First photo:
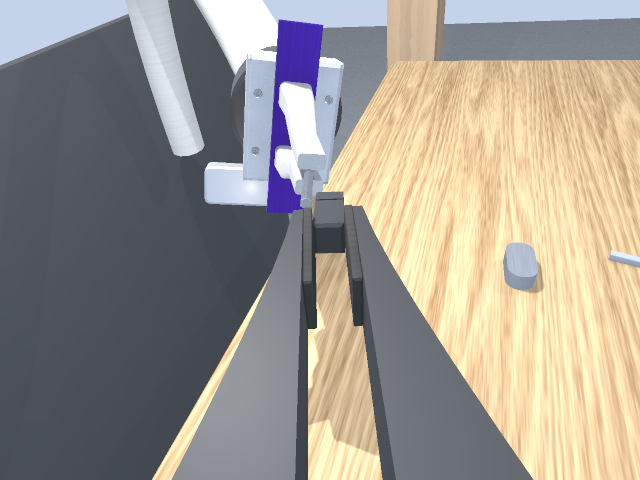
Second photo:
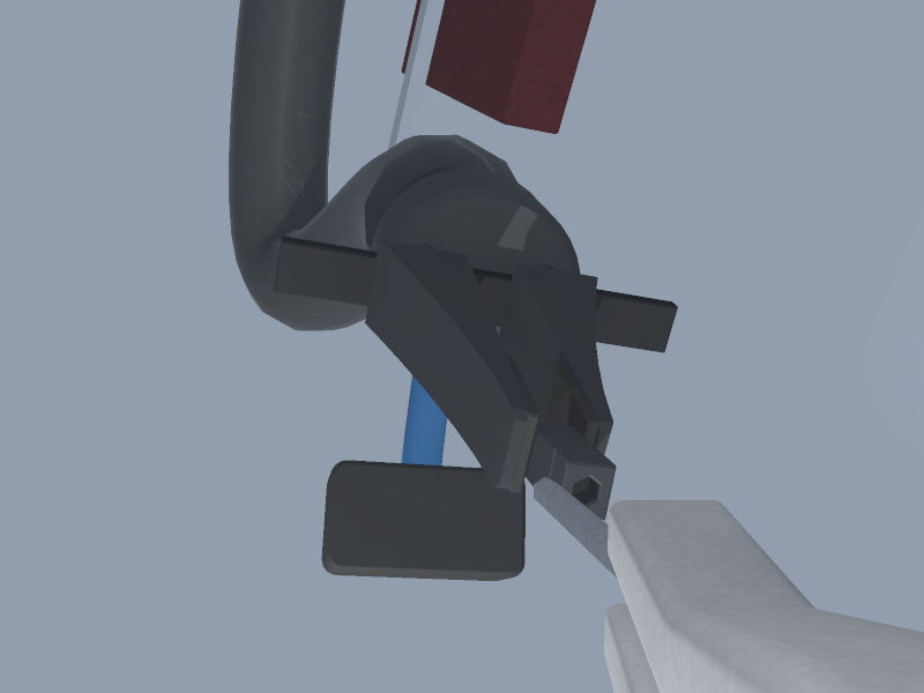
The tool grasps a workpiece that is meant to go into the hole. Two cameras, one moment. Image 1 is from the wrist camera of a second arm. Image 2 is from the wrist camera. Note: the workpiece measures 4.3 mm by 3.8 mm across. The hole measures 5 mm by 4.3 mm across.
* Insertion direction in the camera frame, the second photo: [-0.20, -0.20, 0.96]
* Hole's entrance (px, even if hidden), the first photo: (330, 204)
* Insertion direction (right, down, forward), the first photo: [-0.04, 0.47, -0.88]
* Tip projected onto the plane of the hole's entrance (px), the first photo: (305, 207)
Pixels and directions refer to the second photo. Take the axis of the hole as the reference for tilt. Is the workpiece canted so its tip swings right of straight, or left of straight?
Right
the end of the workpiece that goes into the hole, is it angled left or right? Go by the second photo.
right
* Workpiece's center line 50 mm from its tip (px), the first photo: (308, 171)
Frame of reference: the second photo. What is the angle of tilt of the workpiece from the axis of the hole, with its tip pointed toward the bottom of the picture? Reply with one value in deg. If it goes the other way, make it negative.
7.4
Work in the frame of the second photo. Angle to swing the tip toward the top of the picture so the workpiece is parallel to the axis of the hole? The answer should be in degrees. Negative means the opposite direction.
7.4
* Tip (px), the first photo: (305, 203)
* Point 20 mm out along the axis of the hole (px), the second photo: (633, 541)
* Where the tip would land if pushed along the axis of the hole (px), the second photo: (539, 483)
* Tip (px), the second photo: (544, 490)
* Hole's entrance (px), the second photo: (587, 491)
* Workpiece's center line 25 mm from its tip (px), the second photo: (593, 533)
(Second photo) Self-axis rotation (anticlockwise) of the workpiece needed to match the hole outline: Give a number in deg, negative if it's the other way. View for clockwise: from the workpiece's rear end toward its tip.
-10.0
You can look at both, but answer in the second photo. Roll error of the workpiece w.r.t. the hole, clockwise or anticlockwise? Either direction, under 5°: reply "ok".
Anticlockwise
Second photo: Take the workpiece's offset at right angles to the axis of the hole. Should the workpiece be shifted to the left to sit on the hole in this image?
No
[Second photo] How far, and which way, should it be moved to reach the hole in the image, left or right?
8.1 mm right
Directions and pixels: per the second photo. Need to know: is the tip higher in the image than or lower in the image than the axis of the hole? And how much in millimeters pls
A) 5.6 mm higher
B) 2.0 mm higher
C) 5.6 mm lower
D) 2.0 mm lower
B
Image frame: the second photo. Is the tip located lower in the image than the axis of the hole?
No
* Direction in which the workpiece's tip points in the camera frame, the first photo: [0.00, 0.36, -0.93]
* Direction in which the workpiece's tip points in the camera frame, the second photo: [-0.17, -0.08, 0.98]
